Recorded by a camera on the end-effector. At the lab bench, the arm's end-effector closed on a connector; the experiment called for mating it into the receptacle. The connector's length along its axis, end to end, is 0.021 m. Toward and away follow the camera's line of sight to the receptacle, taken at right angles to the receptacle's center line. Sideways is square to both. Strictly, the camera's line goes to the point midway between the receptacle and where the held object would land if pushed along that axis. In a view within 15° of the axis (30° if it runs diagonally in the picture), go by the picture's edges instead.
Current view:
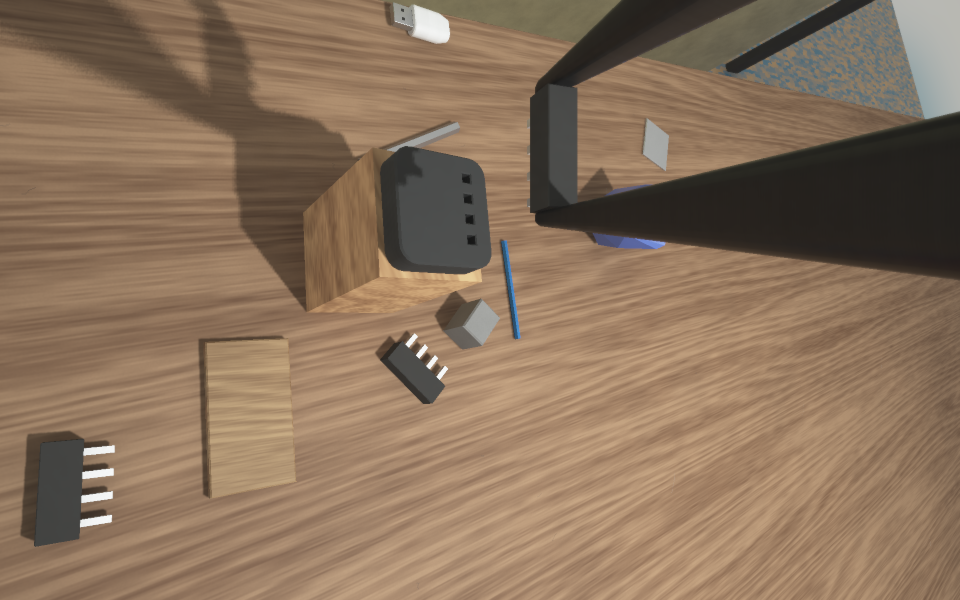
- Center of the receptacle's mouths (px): (469, 208)
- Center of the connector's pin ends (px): (530, 164)
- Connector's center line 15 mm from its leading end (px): (553, 151)
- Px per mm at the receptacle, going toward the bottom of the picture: 2.7
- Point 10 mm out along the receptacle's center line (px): (484, 199)

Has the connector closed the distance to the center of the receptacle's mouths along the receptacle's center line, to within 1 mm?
No
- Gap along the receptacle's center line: 42.8 mm
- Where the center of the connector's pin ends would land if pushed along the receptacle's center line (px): (454, 207)
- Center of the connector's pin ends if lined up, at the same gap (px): (546, 166)

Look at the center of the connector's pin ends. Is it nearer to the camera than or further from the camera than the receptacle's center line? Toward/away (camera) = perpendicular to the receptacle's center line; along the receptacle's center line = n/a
Nearer

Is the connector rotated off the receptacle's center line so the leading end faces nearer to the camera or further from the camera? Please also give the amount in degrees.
Further, 19 degrees

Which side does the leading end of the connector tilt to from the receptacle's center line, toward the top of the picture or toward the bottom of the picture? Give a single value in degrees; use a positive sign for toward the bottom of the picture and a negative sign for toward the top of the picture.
-1
